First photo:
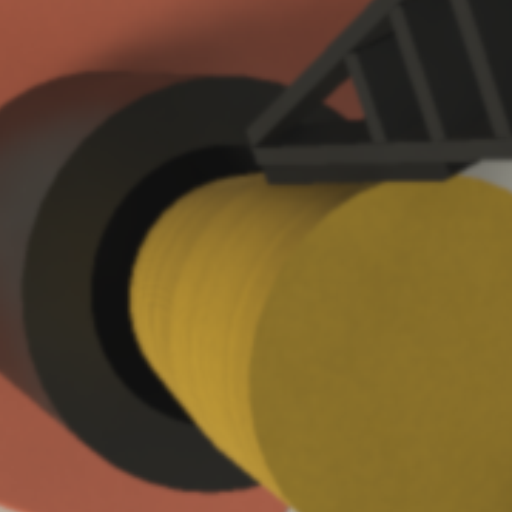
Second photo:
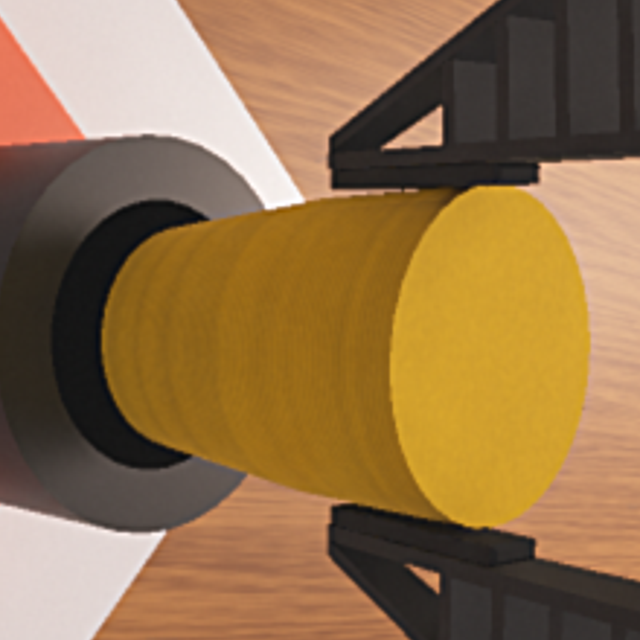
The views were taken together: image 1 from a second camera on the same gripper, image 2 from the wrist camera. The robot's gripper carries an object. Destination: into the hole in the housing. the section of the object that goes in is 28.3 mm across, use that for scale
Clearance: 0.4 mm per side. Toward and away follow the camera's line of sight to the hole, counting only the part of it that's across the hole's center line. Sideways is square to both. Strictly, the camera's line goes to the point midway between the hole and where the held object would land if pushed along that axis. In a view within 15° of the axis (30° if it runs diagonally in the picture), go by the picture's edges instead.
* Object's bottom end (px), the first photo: [242, 293]
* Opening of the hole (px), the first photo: [228, 286]
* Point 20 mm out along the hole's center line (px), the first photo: [306, 316]
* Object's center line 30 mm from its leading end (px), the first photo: [374, 346]
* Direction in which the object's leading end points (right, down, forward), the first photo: [-0.35, -0.11, 0.93]
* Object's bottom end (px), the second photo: [187, 337]
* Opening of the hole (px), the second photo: [159, 335]
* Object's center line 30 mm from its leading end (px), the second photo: [411, 351]
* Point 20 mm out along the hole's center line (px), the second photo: [295, 345]
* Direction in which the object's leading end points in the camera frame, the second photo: [-0.70, 0.00, 0.71]
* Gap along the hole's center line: 4.3 mm
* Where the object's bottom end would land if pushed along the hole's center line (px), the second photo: [159, 335]
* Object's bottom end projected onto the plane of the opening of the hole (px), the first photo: [226, 287]
